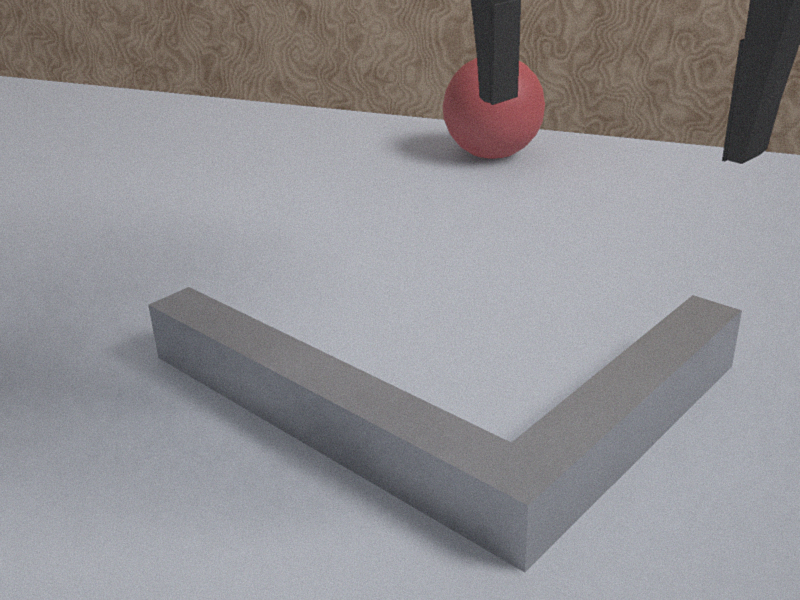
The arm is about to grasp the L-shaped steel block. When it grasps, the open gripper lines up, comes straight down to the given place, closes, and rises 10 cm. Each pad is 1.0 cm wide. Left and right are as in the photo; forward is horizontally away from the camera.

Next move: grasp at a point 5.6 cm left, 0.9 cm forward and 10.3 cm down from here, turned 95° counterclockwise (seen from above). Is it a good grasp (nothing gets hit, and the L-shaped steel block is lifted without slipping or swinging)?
Yes.
